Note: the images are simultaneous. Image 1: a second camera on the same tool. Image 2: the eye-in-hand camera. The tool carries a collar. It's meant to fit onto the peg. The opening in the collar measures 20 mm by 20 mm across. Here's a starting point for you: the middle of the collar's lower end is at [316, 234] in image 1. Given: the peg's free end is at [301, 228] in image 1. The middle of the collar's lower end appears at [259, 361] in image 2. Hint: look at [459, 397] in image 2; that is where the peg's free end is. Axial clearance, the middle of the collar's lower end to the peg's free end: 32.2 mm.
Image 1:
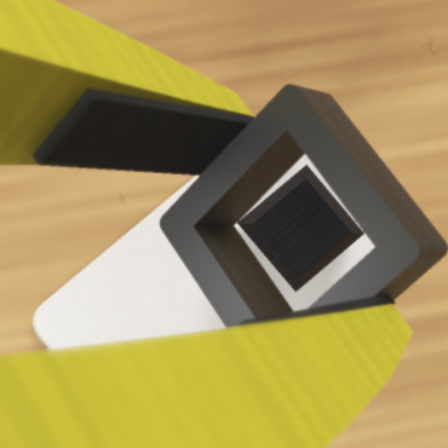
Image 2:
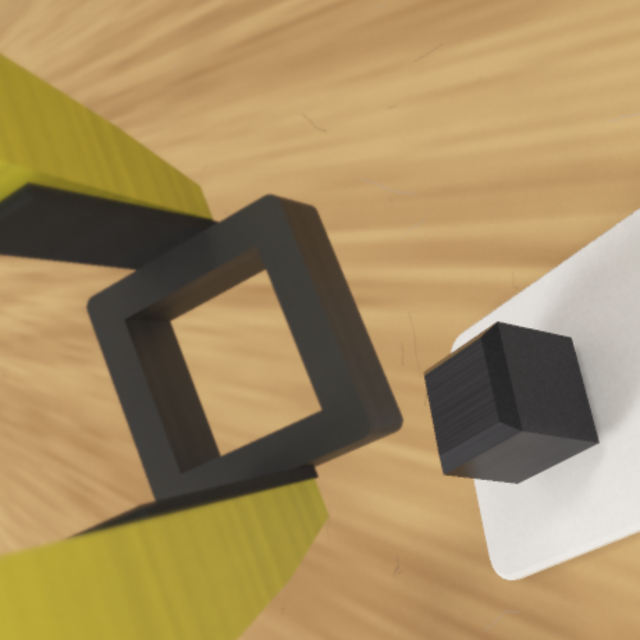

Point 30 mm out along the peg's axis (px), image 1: [314, 231]
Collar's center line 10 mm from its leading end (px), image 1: [279, 235]
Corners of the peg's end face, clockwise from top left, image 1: [251, 224], [306, 178], [351, 232], [297, 278]
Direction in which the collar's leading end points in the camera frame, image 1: [0.48, -0.01, 0.88]
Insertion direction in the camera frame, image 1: [-0.09, -0.01, 1.00]
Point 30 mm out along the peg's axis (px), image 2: [274, 366]
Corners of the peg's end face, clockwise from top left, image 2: [423, 375], [480, 337], [499, 421], [439, 456]
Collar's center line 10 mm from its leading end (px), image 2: [218, 362]
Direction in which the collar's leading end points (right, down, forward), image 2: [0.48, -0.01, 0.88]
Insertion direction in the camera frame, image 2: [0.86, 0.15, 0.48]
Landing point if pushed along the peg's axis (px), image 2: [459, 395]
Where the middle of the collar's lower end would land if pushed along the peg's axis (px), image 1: [302, 230]
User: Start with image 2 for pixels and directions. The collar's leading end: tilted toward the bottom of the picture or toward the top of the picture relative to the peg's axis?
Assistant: Up
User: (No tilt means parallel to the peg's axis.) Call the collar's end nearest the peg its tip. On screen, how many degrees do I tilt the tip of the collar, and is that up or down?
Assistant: 5°, down
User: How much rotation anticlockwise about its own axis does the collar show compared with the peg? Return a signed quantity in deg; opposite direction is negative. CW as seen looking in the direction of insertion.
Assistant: 0
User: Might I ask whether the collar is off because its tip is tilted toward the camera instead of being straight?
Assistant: No
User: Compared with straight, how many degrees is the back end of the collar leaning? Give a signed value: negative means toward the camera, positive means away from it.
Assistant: -33°
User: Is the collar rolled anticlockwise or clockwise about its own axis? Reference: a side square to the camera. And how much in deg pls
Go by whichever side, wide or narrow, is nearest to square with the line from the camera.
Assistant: 22 deg anticlockwise
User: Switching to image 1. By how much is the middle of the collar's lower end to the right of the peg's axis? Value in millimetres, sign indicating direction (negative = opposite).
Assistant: 0.1
